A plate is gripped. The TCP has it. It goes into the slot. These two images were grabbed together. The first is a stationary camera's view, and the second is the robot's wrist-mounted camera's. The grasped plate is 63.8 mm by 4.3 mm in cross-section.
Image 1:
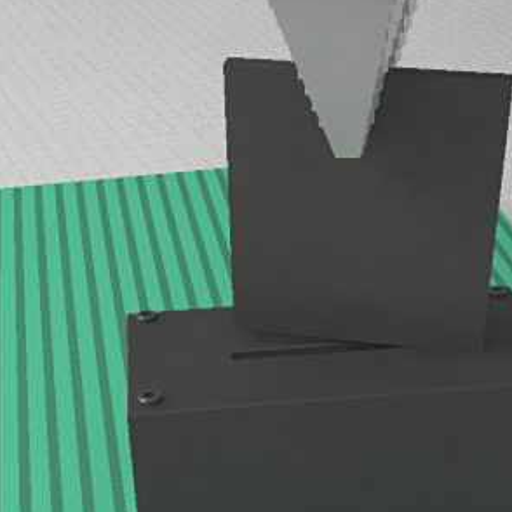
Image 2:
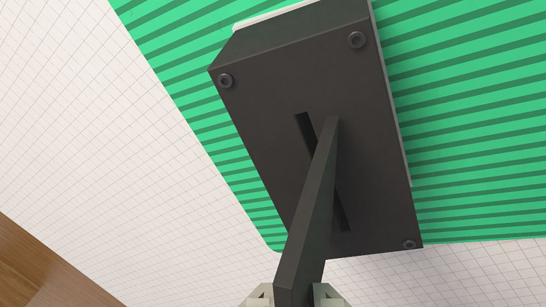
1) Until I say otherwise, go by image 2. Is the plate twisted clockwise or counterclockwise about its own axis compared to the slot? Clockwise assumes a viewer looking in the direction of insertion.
Clockwise
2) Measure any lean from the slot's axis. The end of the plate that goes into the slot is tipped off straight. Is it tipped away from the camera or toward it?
toward
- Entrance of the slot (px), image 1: (357, 345)
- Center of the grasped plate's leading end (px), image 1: (356, 337)
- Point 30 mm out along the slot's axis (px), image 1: (358, 234)
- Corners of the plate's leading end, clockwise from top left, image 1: (237, 320), (482, 345), (481, 354), (233, 329)
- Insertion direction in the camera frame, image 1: [0.02, 0.88, 0.47]
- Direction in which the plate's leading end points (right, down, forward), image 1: [0.01, 0.81, 0.59]
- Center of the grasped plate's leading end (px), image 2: (329, 181)
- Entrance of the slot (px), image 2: (325, 179)
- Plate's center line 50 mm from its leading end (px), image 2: (303, 287)
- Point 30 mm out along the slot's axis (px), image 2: (322, 233)
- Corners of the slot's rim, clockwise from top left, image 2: (295, 115), (307, 112), (351, 231), (340, 232)
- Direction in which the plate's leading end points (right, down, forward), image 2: [0.28, -0.60, 0.75]
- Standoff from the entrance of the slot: 1.7 mm
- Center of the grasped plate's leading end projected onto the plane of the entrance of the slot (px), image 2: (329, 178)
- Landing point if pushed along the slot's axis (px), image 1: (356, 343)
